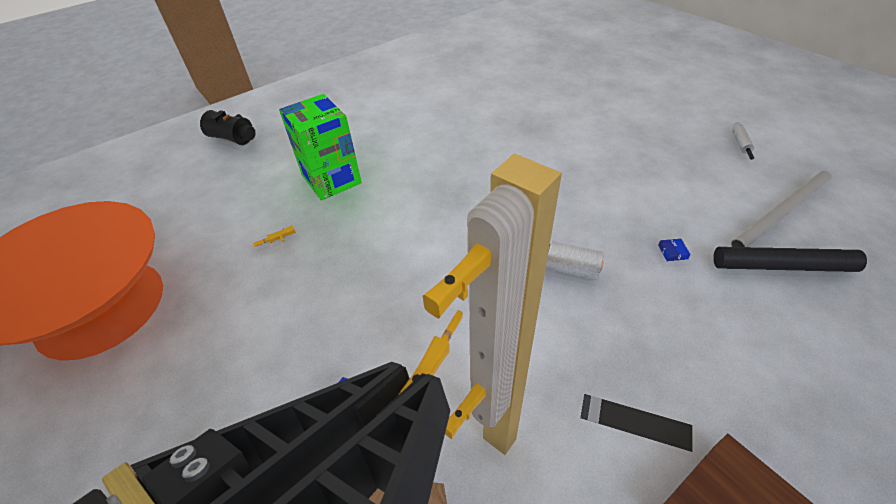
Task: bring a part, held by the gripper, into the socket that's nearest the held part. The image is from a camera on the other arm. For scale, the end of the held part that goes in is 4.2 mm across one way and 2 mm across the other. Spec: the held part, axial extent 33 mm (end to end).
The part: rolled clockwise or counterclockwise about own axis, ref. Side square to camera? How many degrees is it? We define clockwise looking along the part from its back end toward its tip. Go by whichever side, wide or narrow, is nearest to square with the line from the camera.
Unclear from this view: probably between 9.0° counterclockwise and 43.0° counterclockwise. A closer look or another angle would help.
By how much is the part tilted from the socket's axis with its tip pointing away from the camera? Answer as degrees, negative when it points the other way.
+5.5
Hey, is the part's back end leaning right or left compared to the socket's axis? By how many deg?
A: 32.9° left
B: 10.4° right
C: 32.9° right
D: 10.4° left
B
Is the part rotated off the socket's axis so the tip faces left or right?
Left
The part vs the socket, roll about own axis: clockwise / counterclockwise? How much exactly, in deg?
Can't tell exactly from this view: somewhere between 34.0° clockwise and 0.0°. A closer look or another angle would help.
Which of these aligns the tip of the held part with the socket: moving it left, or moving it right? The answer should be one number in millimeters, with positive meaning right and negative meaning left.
+5
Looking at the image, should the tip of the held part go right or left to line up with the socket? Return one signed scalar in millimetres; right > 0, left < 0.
+5
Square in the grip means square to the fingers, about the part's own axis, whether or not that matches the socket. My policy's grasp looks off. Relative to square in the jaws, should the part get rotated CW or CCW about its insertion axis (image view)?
CCW
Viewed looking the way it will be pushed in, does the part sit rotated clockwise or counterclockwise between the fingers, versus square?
clockwise
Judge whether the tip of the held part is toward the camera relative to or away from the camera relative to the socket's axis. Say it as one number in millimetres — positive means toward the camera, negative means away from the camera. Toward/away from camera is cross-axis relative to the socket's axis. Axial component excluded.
0
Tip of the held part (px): [459, 314]
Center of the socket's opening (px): [482, 312]
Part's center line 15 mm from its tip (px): [436, 353]
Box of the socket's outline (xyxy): [478, 306, 485, 317]
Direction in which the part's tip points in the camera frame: [0.46, -0.66, 0.59]
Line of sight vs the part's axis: 59.1°
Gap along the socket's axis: 6 mm
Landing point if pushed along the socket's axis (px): [471, 301]
